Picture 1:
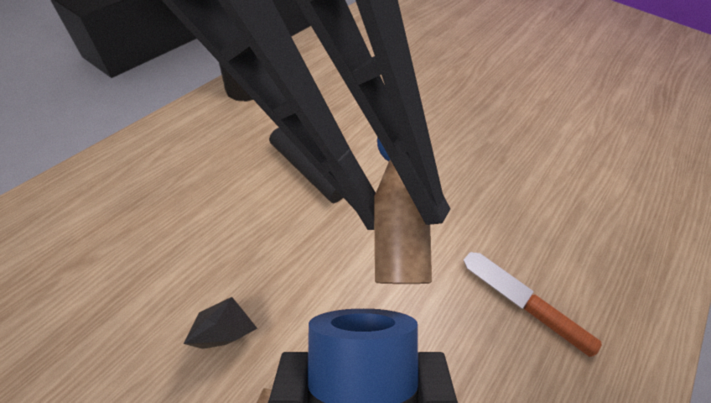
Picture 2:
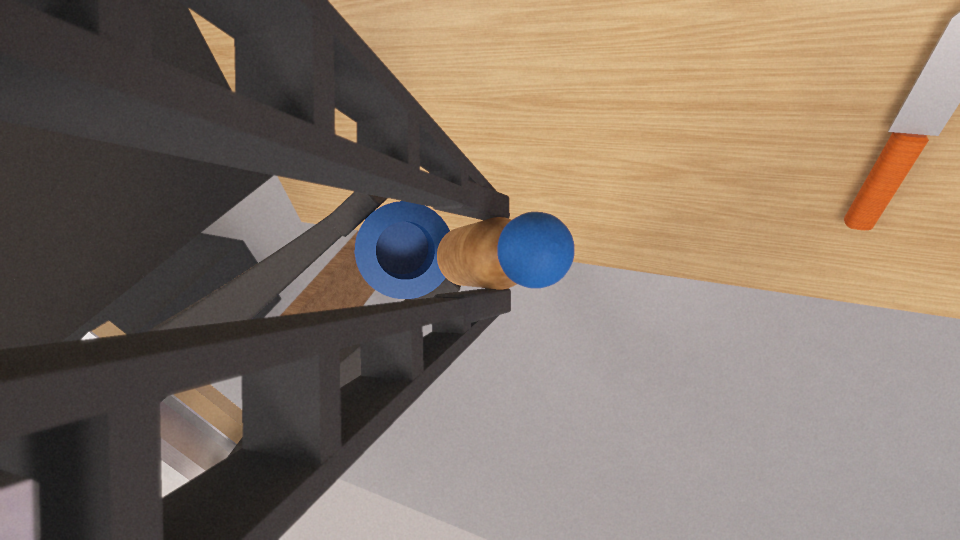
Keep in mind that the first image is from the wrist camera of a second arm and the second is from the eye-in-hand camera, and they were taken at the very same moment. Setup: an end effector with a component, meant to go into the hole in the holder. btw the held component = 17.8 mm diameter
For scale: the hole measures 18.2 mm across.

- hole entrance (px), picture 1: (363, 321)
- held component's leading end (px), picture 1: (403, 283)
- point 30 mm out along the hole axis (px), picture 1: (363, 215)
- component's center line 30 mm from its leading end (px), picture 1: (401, 189)
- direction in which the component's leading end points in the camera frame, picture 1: [0.00, 0.99, -0.17]
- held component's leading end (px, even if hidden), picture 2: (464, 256)
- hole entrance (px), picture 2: (405, 250)
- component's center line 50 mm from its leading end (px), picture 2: (544, 249)
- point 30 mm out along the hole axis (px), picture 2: (416, 258)
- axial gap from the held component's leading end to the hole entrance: 9 mm
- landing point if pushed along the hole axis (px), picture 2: (459, 254)
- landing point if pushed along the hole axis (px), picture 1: (403, 311)

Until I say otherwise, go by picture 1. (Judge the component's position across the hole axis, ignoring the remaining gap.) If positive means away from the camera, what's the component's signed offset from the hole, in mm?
+12 mm

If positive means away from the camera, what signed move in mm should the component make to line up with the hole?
-12 mm

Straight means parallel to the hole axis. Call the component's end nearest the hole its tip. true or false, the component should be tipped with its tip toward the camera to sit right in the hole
false

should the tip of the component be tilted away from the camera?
yes
